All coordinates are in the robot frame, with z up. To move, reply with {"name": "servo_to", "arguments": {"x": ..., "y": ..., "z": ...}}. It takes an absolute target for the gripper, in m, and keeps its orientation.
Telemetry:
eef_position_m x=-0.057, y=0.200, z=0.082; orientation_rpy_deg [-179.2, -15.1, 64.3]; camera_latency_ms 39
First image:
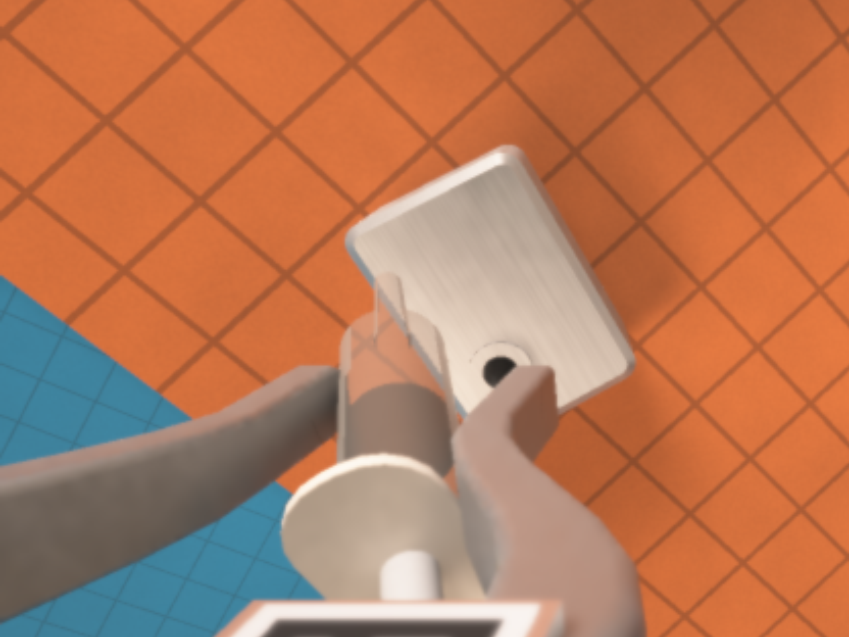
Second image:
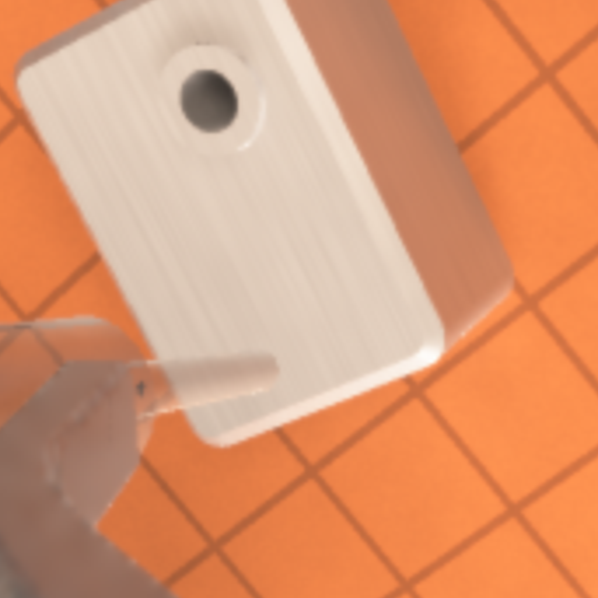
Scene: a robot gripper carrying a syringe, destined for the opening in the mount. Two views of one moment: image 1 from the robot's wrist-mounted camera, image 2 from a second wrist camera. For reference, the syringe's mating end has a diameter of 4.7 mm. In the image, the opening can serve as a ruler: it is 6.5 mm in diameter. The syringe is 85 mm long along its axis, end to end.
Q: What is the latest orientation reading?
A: [-179.2, -15.1, 64.3]

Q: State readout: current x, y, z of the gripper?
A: x=-0.057, y=0.200, z=0.082
